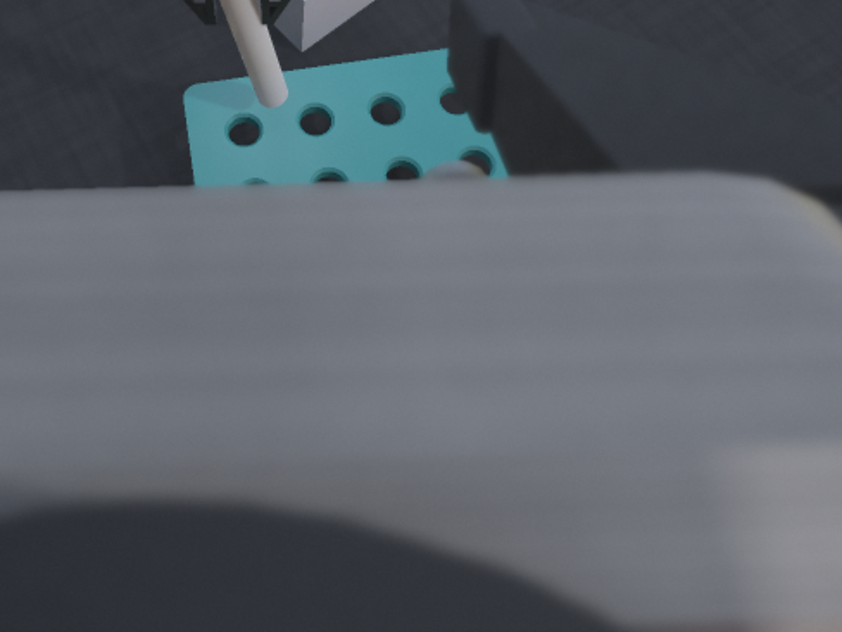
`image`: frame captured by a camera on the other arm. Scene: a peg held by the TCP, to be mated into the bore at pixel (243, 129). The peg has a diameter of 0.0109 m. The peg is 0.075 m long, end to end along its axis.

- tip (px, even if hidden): (273, 95)
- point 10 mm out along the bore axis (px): (243, 116)
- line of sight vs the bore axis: 27°
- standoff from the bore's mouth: 8.6 mm
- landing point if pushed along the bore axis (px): (273, 107)
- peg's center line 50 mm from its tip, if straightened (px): (273, 14)
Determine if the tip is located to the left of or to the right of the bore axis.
right
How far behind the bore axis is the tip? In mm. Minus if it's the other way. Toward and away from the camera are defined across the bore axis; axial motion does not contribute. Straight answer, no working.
+8.8
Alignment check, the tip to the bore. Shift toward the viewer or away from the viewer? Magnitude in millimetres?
toward, 8.8 mm
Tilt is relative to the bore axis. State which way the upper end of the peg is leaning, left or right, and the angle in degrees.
Left, 11 degrees
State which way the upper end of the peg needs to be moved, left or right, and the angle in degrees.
Right, 11 degrees
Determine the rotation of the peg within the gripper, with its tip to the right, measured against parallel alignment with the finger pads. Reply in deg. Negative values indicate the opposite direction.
+10
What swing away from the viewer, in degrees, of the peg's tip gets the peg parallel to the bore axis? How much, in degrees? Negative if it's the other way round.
+3
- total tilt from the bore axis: 11°
